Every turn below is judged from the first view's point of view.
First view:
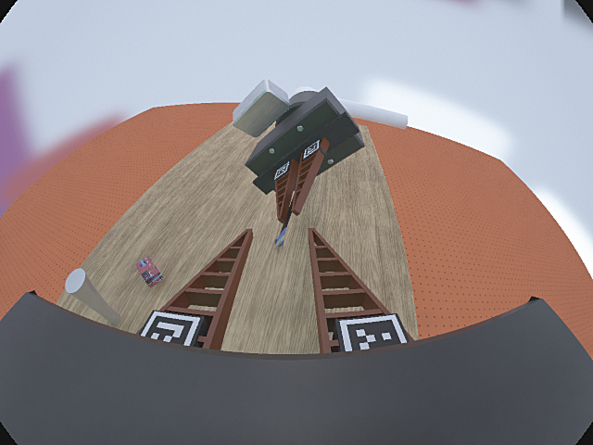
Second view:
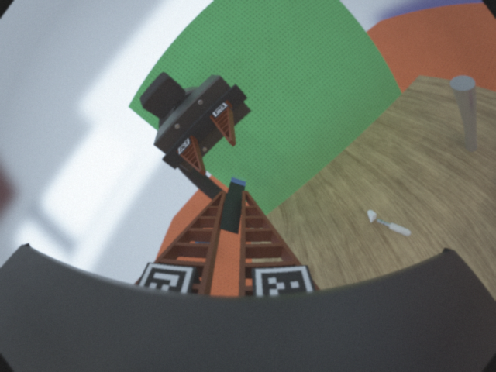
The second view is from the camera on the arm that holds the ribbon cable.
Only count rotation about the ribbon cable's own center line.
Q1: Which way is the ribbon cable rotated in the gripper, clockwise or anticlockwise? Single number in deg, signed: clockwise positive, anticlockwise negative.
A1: -20

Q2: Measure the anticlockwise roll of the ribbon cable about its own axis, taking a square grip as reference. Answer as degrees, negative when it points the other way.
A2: 20
